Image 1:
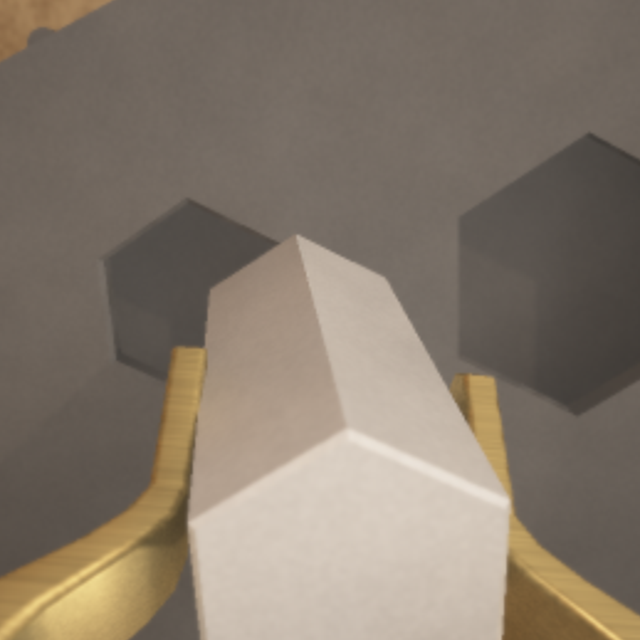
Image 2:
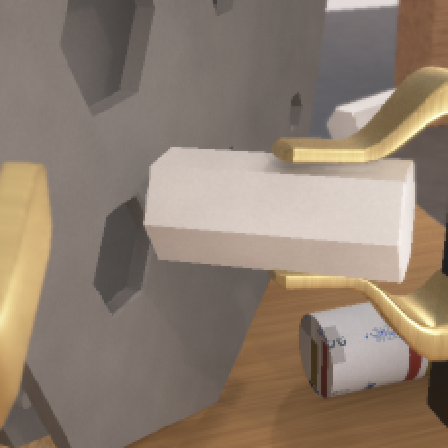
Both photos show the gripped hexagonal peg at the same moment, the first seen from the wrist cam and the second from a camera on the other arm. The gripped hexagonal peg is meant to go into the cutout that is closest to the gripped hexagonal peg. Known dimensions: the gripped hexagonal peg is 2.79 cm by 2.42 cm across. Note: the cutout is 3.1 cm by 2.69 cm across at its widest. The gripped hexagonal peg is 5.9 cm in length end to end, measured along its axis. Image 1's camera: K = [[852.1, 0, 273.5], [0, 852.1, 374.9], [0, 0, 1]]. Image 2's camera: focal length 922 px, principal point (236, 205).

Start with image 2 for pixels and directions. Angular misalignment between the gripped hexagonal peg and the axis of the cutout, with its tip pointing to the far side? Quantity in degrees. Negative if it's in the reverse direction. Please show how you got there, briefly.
Tip at (162, 202)
50 mm back along its center line: (367, 218)
If it were straight, that would be at (362, 232)
The difference has a component of 4.0 px to the far side
At about 1.0 px/mm, that's 4.0 / 1.0 = 4.0 mm
Its back end leans asin(4.0 / 50) = 5° that way, so its tip points to the near side
Answer: -5
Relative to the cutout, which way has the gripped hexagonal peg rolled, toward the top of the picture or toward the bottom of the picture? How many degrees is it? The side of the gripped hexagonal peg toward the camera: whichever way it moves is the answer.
0°
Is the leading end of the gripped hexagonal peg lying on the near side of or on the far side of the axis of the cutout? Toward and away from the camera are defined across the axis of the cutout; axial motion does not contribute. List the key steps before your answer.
Image 2: tip at (162, 202), cutout at (126, 255)
Image 1: tip at (299, 330), cutout at (197, 307)
Let g be the gap along the axis, d the offset away from image 2's camera, and s the offset downward in image 2
s ≈ -14.4 mm
In image 2 it looks 6.4 mm out along the axis: 0.89 g + 0.45 d + 0.02 s = 6.4
In image 1 it looks -2.0 mm out along the axis: 0.23 g + 0.97 d - 0.04 s = -2.0
Solving: g = 10.1 mm, d = -5.0 mm
Answer: Near side
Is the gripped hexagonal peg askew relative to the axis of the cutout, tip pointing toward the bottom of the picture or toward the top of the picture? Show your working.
Tip at (162, 202)
50 mm back along its center line: (367, 218)
If it were straight, that would be at (362, 232)
The difference has a component of 15.9 px toward the top of the picture
At about 4.4 px/mm, that's 15.9 / 4.4 = 3.6 mm
Its back end leans asin(3.6 / 50) = 4° that way, so its tip points toward the bottom of the picture
Answer: Down
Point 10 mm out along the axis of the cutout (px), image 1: (191, 322)
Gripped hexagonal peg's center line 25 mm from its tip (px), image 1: (314, 404)
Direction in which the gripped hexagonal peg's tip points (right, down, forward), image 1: [-0.04, -0.39, 0.92]
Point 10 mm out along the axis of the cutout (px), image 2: (161, 261)
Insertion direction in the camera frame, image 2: [-0.92, -0.14, 0.36]
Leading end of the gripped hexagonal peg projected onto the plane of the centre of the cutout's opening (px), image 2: (126, 197)
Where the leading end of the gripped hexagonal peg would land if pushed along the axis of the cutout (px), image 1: (297, 314)
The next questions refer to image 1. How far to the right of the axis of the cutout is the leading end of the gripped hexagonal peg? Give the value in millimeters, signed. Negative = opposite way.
15.2
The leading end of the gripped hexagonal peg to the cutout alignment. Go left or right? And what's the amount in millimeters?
15.2 mm left
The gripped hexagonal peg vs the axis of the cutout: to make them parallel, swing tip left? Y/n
No
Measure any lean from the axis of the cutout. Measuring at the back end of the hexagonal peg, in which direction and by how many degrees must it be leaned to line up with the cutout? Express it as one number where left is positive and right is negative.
+2°
